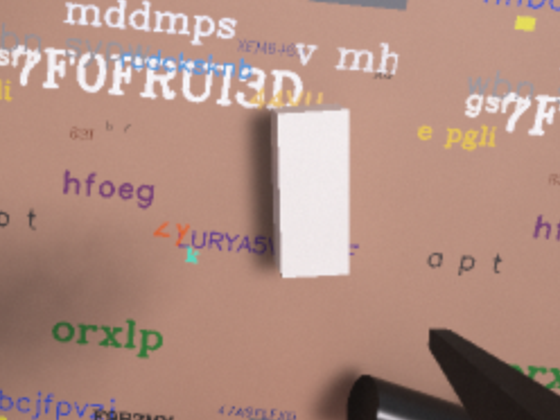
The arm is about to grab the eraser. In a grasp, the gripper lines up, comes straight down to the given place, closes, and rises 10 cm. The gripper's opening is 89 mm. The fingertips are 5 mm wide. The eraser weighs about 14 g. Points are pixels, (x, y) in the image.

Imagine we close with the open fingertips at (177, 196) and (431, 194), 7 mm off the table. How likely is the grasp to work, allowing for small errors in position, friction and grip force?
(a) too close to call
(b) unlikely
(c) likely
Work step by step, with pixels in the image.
Way in: clear.
The fingers overlap it by 6 mm from their tips.
Width at the pads: 23 mm
Once gripped, the pads press on it head-on.
Weight: about 14 g
Center of mass: (309, 190), 2 mm horizontally from the middle of where it's gripped
The pads can hold that.
Answer: c
